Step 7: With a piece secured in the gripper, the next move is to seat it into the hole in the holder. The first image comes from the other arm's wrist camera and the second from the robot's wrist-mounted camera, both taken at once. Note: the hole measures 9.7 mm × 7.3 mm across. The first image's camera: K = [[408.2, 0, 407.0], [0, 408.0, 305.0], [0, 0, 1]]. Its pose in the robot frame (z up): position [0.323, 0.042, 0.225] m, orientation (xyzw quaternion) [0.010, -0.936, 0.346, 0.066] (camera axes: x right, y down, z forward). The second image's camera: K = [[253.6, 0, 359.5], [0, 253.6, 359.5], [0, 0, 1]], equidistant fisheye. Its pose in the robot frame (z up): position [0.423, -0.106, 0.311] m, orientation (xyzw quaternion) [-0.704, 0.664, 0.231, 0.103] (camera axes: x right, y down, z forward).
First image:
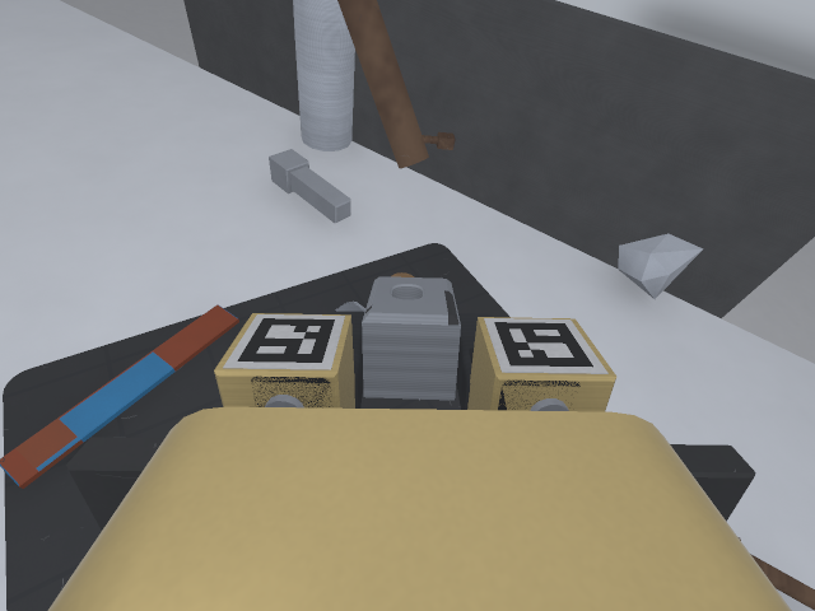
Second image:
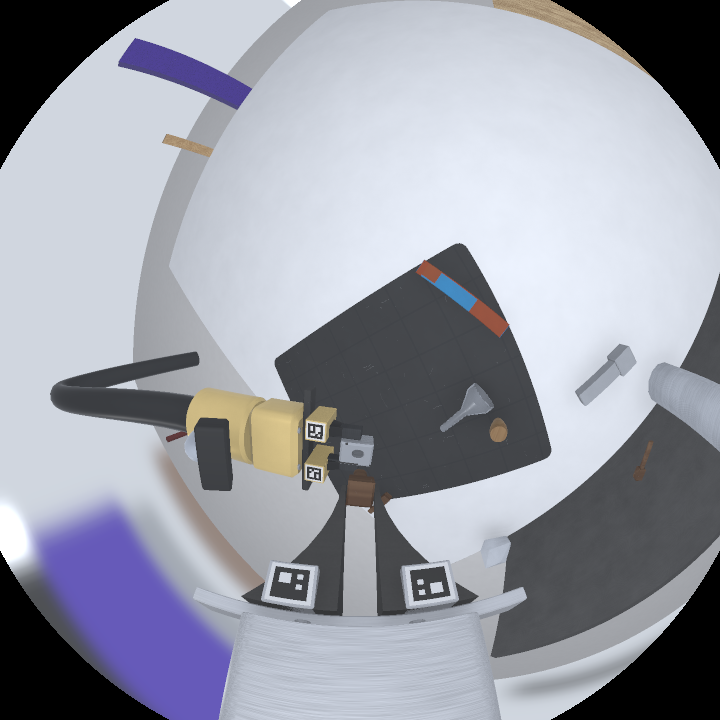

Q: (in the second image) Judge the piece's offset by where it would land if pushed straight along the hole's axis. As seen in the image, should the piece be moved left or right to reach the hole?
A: Left
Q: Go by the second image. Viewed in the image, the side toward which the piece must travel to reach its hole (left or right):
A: Left
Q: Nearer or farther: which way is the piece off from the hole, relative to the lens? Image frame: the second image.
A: Farther
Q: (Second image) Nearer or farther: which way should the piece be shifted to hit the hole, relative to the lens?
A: Nearer
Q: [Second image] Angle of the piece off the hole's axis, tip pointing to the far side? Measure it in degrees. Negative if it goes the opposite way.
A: 22
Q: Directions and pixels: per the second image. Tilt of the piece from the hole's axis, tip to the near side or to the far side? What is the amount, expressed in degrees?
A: far side, 22°
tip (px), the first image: (413, 162)
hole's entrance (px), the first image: (407, 291)
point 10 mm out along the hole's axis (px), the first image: (408, 250)
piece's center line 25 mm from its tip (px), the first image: (368, 33)
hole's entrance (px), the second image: (357, 454)
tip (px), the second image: (360, 473)
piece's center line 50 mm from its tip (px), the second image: (360, 490)
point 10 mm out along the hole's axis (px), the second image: (357, 460)
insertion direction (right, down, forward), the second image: [0.01, -0.11, 0.99]
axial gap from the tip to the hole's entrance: 29 mm
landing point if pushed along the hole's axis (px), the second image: (360, 455)
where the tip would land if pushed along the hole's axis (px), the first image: (410, 288)
